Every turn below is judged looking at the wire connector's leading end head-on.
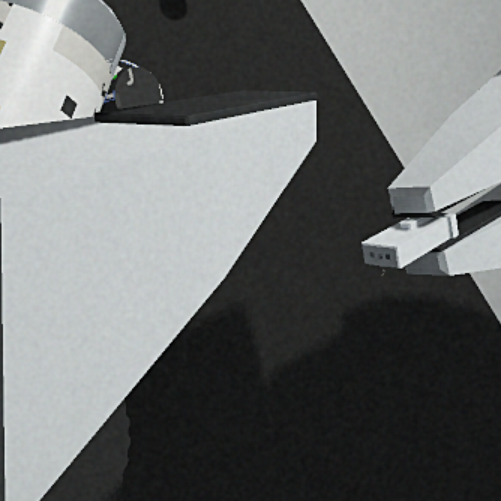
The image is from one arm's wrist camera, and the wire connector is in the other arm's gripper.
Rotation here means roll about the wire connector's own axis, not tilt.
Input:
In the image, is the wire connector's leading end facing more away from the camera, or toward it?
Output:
toward

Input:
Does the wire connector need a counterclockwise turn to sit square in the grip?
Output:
yes
